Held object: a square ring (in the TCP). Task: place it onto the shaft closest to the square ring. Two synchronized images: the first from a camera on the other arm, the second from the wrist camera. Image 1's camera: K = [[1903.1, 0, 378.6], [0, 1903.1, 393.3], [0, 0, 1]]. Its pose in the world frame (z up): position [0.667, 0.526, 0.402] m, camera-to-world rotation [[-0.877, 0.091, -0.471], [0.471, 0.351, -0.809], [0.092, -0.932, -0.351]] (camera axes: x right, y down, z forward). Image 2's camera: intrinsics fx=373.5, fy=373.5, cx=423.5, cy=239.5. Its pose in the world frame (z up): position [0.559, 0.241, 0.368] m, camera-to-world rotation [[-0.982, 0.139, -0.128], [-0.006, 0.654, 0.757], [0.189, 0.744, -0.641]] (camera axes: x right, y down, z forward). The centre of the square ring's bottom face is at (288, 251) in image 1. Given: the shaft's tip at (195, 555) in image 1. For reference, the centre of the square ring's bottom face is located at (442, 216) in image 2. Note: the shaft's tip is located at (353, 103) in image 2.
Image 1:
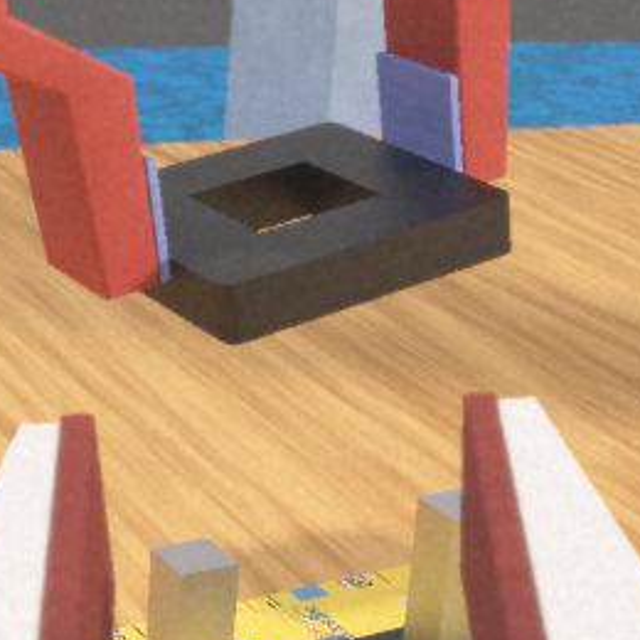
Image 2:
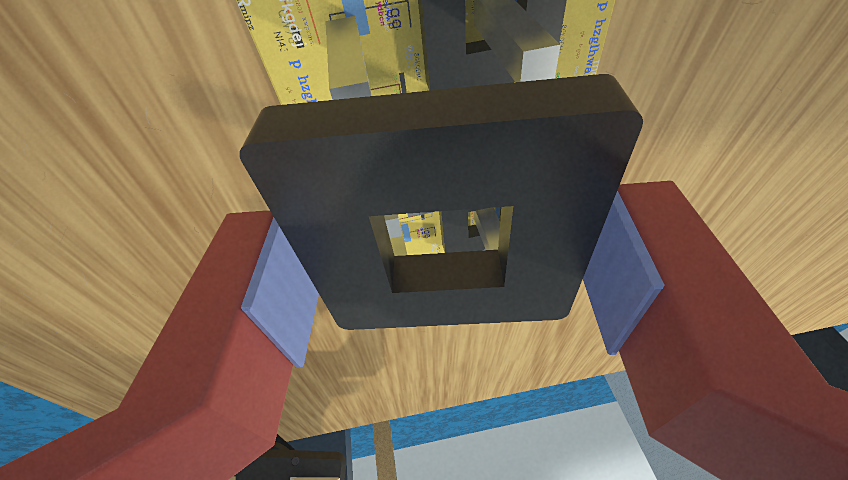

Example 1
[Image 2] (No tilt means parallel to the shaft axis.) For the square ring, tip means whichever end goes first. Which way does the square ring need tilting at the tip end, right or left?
Left
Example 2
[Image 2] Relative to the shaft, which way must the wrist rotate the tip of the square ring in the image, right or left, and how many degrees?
Left, 11 degrees
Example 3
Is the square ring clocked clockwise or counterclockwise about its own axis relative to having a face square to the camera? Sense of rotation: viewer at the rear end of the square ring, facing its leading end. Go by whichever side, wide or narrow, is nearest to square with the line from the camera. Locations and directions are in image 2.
counterclockwise
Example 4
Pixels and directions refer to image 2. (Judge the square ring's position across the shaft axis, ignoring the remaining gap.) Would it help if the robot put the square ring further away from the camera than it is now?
Yes
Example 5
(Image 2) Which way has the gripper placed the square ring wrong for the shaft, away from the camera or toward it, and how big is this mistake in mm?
Toward the camera, 1 mm.
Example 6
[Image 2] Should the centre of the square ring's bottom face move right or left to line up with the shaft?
left
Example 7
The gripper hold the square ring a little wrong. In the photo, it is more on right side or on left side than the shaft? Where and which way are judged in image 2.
Right side
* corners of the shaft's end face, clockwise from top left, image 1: (150, 548), (207, 537), (239, 563), (182, 575)
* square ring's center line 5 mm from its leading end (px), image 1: (285, 219)
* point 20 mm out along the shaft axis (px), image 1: (202, 432)
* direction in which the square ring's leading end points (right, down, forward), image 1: [0.07, 0.90, 0.44]
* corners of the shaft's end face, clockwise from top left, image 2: (329, 89), (368, 81), (375, 116), (339, 123)
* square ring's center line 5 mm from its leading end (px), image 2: (443, 238)
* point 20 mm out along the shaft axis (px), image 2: (359, 149)
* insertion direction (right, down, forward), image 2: [-0.19, -0.74, 0.64]
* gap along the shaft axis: 46 mm
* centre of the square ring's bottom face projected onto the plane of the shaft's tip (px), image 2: (402, 90)
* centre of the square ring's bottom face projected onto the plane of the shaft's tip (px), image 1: (266, 538)
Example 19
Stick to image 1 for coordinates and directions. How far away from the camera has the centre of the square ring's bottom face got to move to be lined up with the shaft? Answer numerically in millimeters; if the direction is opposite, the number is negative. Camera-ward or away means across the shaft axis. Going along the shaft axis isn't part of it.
-8
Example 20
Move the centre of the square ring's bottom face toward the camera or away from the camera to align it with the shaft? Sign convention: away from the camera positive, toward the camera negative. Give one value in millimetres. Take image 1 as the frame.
-8
